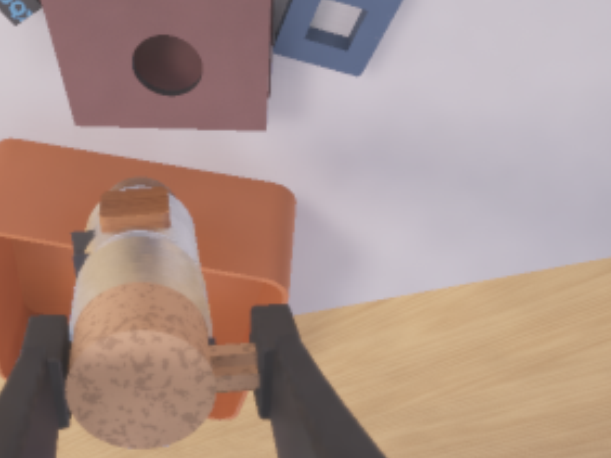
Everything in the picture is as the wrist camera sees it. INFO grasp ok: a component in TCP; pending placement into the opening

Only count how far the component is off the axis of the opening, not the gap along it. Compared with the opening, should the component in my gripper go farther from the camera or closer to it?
It should go closer to the camera.

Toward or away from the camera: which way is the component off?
Away from the camera

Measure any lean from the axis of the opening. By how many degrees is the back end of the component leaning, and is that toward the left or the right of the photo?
5°, toward the right.

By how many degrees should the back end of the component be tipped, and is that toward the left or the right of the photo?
5°, toward the left.

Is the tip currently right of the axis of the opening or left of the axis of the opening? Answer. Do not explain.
Right

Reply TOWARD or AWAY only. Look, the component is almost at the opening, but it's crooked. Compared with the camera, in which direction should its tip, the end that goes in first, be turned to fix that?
TOWARD
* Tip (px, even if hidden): [140, 213]
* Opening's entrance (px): [167, 66]
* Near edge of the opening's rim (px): [173, 36]
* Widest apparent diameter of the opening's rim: 72 px
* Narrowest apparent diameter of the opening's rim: 60 px
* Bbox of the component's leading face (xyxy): [102, 177, 177, 247]
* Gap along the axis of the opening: 0.0604 m
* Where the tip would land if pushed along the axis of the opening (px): [169, 80]
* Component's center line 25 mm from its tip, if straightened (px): [125, 280]
